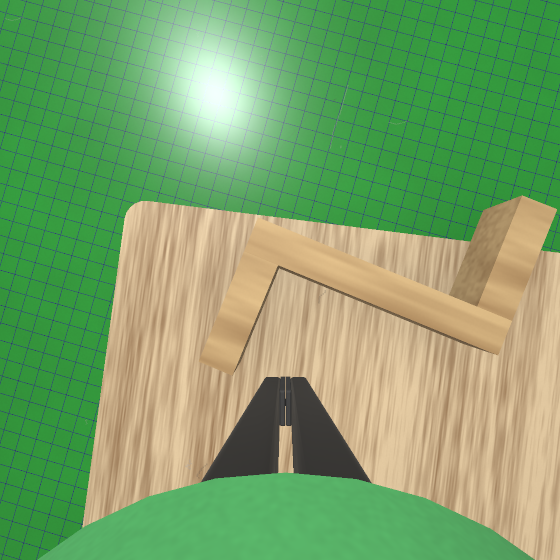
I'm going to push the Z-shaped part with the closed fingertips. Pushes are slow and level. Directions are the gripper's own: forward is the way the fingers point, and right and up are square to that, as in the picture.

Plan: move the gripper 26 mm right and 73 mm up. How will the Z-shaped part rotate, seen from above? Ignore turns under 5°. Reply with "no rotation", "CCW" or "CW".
CW
